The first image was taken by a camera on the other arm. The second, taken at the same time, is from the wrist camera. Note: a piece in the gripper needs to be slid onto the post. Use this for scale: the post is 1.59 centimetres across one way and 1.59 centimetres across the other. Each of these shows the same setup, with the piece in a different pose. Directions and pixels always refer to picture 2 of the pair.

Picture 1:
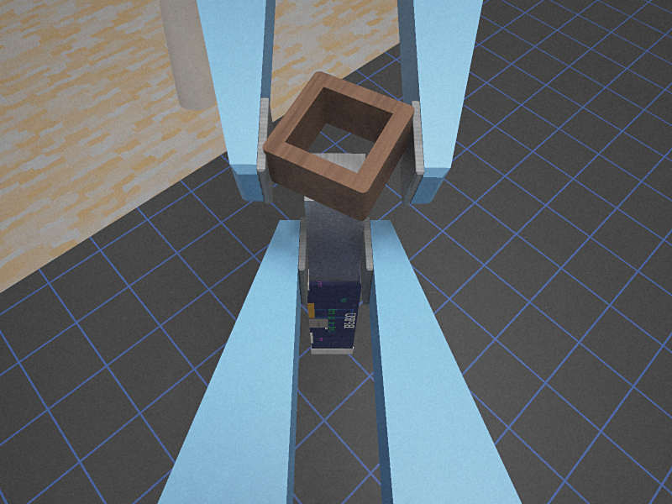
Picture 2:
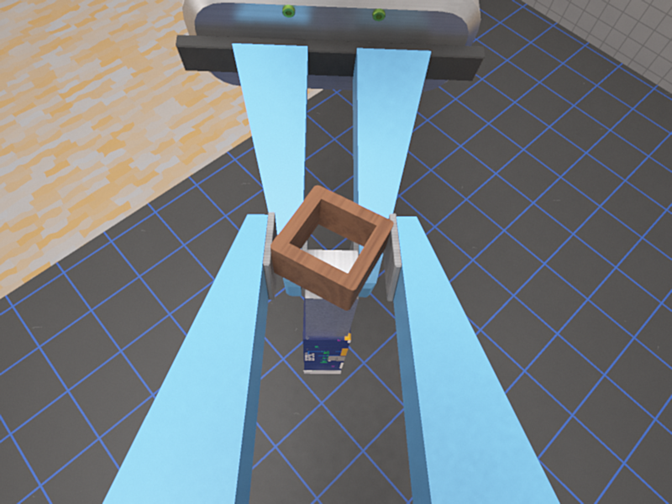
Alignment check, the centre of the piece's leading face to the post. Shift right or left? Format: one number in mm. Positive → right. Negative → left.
+1.1
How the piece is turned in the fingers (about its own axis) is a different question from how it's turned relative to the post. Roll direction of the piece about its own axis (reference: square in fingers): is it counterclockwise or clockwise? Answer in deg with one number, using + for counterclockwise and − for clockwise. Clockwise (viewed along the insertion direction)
-28
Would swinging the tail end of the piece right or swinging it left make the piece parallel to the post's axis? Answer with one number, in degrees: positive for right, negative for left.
-2
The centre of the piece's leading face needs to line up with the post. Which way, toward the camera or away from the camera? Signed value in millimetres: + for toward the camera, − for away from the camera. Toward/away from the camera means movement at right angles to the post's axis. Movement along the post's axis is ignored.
+1.7
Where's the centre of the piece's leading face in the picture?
[329, 258]
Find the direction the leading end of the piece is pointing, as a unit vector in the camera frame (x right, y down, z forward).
[-0.09, 0.53, 0.84]
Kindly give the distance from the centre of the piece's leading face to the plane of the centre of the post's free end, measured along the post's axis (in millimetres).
7.5 mm

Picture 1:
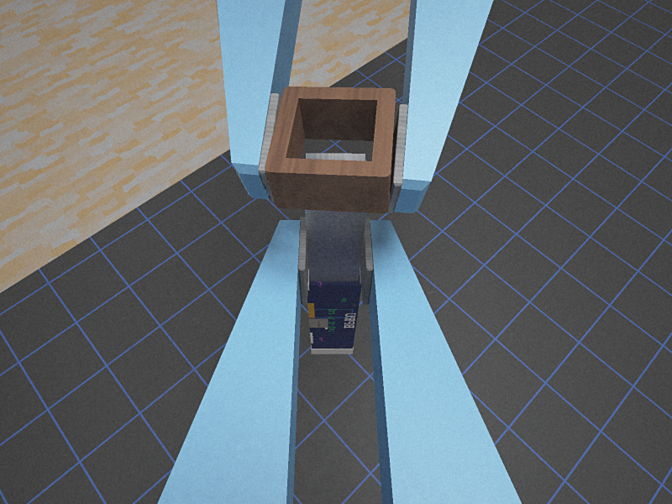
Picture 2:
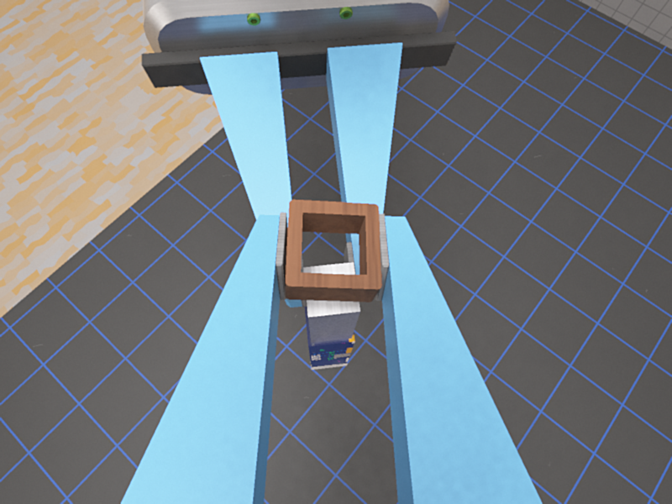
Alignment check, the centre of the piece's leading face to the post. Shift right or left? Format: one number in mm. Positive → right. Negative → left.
+1.0
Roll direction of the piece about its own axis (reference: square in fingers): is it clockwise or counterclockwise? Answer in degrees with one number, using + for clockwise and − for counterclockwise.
0
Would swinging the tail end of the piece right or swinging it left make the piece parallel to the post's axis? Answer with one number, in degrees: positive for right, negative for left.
-4
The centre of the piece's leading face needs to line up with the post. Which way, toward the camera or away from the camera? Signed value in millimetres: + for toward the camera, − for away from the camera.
+5.8
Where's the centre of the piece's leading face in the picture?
[329, 259]
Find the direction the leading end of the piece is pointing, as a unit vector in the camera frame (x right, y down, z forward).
[-0.10, 0.38, 0.92]
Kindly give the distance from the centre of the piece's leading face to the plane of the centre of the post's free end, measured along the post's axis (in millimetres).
10.0 mm

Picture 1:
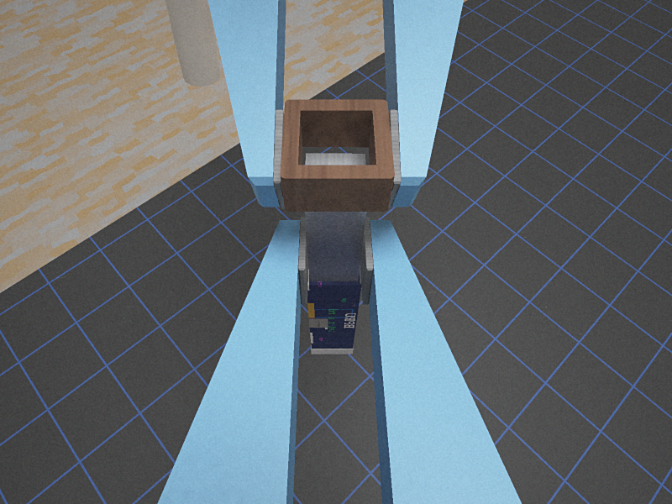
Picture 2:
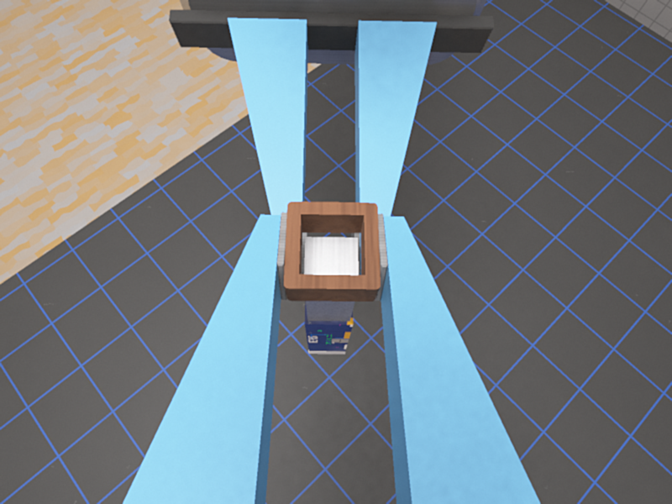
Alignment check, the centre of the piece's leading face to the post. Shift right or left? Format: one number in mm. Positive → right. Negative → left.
0.0
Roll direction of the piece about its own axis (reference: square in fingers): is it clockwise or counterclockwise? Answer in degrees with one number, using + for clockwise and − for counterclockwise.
0
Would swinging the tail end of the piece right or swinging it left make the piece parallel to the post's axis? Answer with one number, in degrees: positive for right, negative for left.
0
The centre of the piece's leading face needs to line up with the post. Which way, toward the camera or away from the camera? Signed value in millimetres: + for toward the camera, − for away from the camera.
0.0
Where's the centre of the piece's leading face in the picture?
[331, 260]
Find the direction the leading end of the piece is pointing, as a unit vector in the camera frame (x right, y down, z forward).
[-0.02, 0.37, 0.93]
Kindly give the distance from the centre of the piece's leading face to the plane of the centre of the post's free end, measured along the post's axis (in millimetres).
1.6 mm

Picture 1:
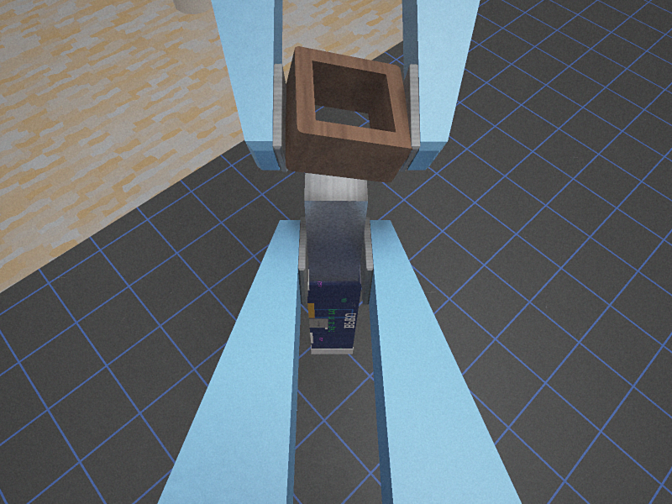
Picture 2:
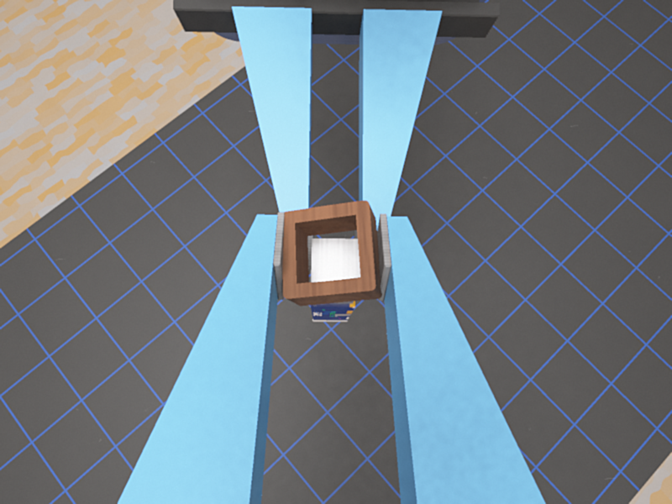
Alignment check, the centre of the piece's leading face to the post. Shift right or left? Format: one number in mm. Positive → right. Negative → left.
+0.1
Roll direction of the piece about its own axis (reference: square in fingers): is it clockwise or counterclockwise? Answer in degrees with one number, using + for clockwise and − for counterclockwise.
-3
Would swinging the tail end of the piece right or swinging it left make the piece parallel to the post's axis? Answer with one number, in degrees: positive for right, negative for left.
+15
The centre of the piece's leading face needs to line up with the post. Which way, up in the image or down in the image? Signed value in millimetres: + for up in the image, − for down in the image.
+2.2
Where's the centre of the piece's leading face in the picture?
[336, 260]
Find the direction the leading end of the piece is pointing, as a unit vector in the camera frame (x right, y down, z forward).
[0.24, 0.27, 0.93]
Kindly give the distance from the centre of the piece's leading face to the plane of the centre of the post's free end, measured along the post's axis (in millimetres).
12.3 mm
